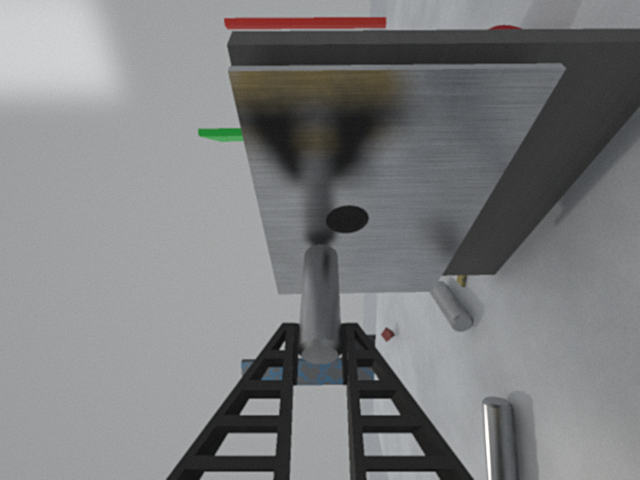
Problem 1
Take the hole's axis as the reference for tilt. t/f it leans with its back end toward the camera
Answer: true

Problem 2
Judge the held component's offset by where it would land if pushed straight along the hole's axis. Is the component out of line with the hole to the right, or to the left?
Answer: left

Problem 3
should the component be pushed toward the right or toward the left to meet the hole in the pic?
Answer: toward the right

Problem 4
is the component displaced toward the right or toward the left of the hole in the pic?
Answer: toward the left

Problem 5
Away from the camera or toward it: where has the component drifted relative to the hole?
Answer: Away from it

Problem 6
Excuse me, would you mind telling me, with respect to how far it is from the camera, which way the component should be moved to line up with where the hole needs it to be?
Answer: Nearer the camera
